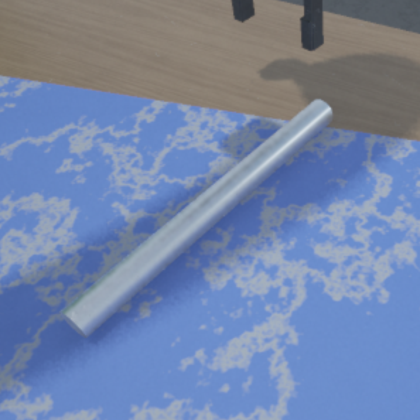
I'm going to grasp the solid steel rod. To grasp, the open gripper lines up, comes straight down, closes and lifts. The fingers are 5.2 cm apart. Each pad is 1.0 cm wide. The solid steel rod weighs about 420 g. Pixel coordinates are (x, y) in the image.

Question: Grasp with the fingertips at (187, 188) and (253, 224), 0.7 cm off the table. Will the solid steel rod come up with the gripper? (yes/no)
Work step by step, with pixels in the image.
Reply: Way in: clear.
The fingers overlap it by 1.1 cm from their tips.
Width at the pads: 1.8 cm
Once gripped, the pads press on it head-on.
Weight: about 420 g
Center of mass: (216, 201), 0.1 cm horizontally from the middle of where it's gripped
The pads can hold that.
Answer: yes
